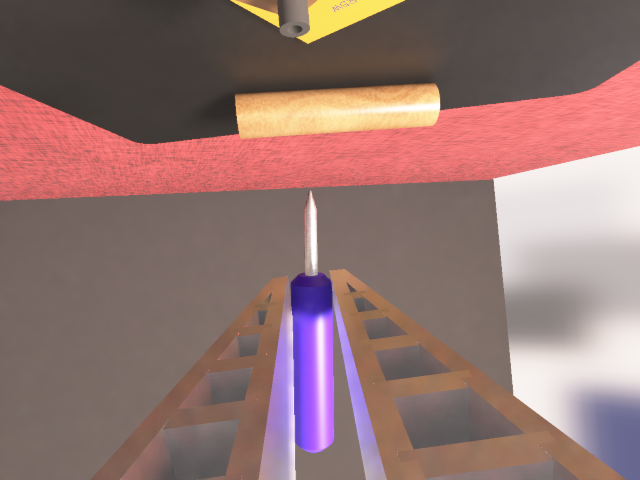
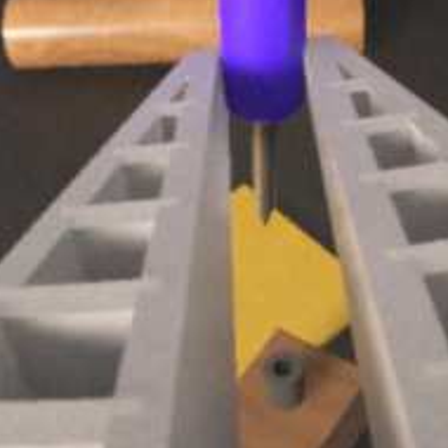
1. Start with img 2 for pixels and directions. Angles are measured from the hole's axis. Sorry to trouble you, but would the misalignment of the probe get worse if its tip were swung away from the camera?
No
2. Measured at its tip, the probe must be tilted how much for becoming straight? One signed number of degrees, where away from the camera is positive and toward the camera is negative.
+7°
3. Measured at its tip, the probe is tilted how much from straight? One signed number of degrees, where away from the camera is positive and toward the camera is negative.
-7°
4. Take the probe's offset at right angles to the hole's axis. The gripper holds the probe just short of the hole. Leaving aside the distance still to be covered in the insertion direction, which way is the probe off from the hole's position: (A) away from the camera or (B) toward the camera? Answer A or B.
A
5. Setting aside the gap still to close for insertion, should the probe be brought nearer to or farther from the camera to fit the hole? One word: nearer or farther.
nearer
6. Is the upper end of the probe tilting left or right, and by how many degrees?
Right, 5 degrees
